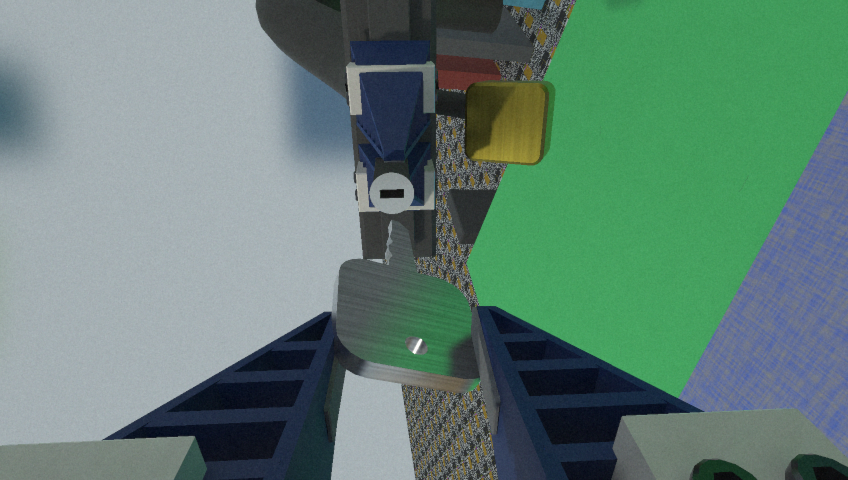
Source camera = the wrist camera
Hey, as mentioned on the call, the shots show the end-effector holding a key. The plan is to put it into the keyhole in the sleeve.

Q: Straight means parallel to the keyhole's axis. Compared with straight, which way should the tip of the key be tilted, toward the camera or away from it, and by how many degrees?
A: Away from the camera, 3°
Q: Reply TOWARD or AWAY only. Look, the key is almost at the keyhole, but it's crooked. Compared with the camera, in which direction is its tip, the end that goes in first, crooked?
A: TOWARD
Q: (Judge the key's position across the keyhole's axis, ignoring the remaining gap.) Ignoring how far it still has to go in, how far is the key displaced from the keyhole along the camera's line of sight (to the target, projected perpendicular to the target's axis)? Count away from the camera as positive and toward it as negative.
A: +2 mm
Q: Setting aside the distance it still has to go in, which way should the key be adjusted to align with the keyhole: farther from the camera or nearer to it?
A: Nearer
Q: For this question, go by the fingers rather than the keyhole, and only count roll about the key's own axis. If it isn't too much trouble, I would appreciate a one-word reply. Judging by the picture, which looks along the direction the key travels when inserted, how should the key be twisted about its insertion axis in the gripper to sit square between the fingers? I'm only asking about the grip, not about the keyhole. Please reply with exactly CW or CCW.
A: CCW
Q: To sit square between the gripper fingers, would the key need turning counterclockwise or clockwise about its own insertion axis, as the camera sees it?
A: Counterclockwise
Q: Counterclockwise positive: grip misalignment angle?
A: -23°
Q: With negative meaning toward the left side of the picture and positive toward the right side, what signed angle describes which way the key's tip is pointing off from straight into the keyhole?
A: -4°
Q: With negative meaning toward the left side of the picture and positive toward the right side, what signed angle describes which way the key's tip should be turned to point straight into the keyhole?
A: +4°
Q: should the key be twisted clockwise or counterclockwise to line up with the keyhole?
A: counterclockwise
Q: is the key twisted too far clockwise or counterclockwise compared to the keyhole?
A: clockwise
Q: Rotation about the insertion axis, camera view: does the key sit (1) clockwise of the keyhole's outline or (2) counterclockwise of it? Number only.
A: 1
